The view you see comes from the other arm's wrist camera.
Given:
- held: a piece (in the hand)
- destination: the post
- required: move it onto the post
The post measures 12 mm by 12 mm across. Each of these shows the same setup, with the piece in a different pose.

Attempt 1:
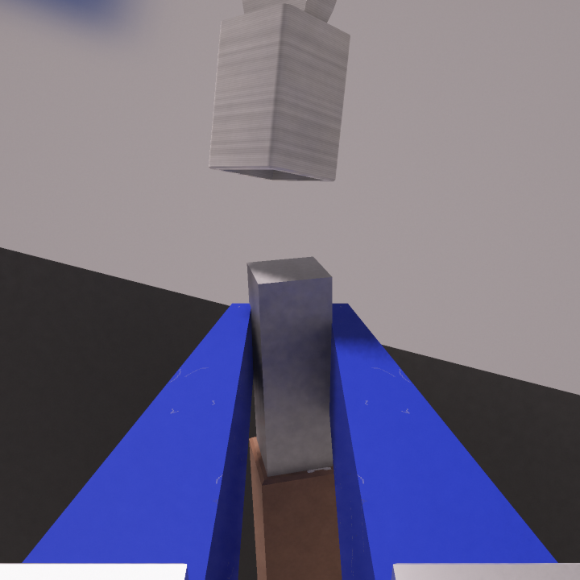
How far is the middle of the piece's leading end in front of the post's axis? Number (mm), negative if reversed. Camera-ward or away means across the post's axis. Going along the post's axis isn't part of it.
-8

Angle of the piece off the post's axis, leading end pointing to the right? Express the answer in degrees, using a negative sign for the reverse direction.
-7.5

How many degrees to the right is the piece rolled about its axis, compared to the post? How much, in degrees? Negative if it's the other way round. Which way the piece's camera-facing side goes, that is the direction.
33.4

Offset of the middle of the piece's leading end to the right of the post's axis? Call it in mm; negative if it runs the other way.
-2

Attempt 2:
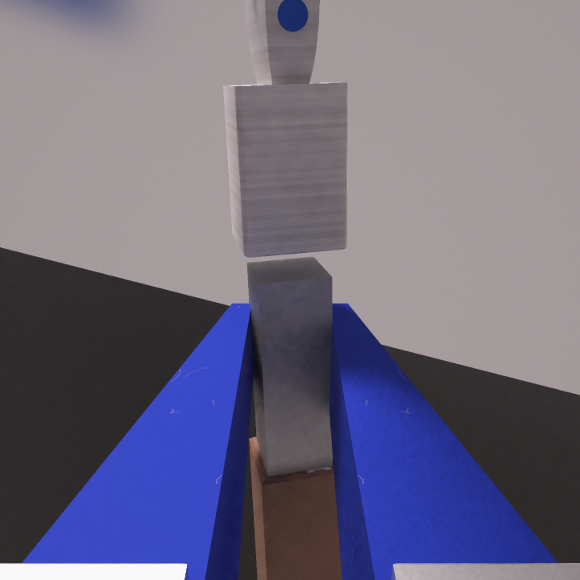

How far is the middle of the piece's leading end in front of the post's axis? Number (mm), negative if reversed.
0

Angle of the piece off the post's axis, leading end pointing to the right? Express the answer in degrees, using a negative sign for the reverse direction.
0.0

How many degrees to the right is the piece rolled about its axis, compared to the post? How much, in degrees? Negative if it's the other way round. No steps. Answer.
0.0

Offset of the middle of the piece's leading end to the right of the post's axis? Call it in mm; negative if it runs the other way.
0

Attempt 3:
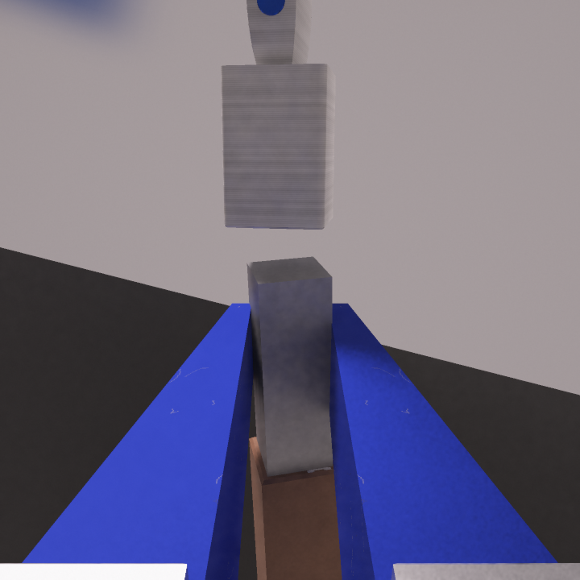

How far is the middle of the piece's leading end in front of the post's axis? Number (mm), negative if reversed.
-4

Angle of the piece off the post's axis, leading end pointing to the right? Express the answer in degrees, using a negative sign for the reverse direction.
-1.9

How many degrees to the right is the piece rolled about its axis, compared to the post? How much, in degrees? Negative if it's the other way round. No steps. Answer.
-21.6

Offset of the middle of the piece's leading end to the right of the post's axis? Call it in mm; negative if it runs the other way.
-1

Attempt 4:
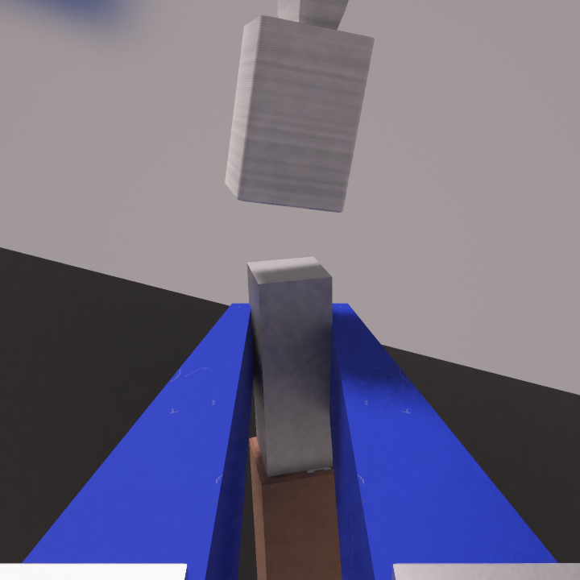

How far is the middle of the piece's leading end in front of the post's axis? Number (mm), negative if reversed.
2

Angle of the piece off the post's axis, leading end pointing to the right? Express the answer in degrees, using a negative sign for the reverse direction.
-10.5

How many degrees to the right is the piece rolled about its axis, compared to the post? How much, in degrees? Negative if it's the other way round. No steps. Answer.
0.5

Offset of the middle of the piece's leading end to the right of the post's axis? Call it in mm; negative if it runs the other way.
-1

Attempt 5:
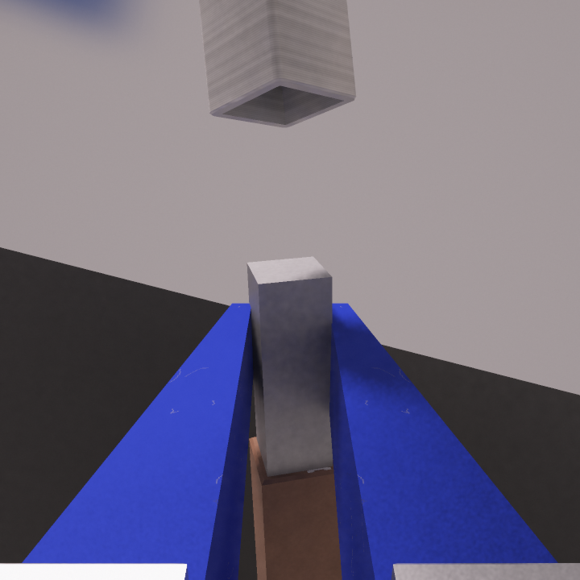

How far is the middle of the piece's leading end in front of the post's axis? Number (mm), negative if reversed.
2

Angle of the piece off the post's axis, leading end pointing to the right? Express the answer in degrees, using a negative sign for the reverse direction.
3.9

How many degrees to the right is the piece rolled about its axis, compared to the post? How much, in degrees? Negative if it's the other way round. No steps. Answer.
31.9

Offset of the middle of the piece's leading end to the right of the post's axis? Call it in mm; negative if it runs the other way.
0

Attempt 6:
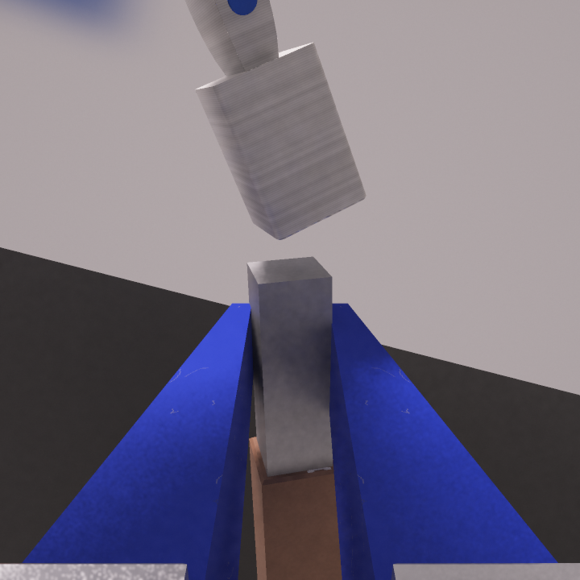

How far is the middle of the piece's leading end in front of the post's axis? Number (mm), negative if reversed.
-4

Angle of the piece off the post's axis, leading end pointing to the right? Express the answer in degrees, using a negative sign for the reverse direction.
19.6

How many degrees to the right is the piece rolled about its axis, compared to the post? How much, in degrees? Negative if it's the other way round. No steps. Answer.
6.4

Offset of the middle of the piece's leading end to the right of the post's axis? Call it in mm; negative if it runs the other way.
4

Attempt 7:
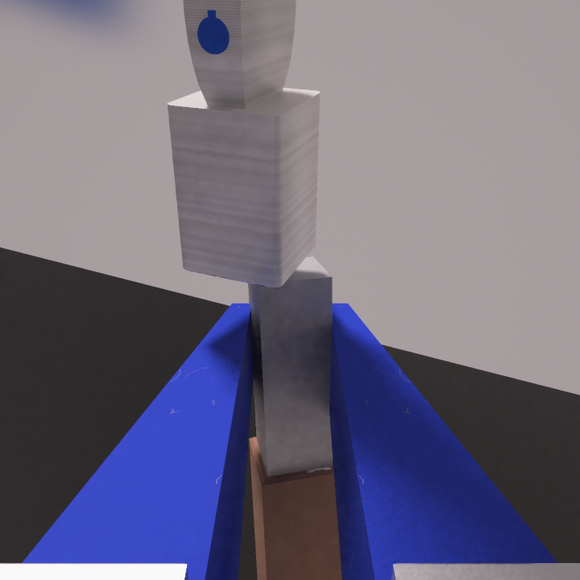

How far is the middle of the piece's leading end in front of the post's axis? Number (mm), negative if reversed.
5

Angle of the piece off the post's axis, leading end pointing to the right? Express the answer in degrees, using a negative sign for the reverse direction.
-1.4

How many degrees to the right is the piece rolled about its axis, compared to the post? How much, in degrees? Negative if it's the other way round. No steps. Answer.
-34.2

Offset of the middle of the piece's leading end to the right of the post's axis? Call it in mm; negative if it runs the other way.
-6

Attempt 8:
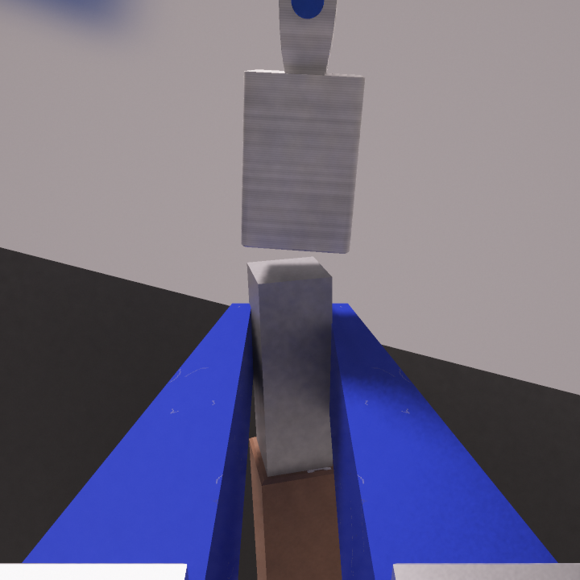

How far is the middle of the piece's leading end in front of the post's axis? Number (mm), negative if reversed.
3

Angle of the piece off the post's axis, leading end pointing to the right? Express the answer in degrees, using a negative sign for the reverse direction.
-4.4

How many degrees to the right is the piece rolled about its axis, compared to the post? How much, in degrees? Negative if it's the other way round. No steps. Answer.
-16.7

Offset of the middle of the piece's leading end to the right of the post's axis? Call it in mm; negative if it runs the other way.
2
